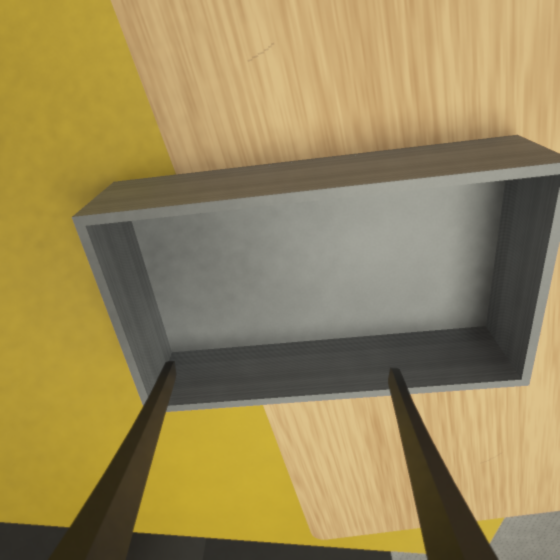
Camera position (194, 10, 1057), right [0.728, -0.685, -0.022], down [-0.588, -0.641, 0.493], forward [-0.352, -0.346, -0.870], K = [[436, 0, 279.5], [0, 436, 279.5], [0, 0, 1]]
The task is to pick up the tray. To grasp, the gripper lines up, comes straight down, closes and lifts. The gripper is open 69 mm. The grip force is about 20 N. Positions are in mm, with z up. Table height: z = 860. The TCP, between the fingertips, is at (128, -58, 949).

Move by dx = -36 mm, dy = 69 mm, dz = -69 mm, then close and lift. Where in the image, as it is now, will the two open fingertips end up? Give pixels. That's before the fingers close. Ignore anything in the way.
(37, 215) and (195, 219)

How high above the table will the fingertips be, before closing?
20 mm

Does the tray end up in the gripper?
Yes.
